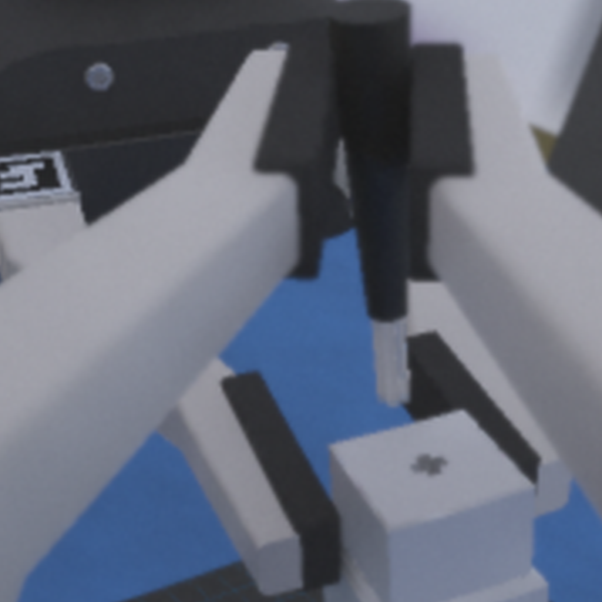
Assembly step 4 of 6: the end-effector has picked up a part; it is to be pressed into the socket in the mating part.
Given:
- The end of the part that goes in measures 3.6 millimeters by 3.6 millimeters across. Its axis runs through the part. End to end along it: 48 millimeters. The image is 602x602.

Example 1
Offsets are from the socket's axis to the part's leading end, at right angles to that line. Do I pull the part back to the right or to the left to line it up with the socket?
right

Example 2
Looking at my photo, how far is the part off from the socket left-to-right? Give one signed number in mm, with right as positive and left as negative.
-3.8 mm

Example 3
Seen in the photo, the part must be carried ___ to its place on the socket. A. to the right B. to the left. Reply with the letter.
A

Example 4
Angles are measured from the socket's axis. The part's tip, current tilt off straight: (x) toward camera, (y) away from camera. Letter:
y

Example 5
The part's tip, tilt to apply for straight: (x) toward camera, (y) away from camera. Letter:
x

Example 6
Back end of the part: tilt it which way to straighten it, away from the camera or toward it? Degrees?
Away from the camera, 2°

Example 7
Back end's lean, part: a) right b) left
b

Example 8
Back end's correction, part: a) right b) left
a

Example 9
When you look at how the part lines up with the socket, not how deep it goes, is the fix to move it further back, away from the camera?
No
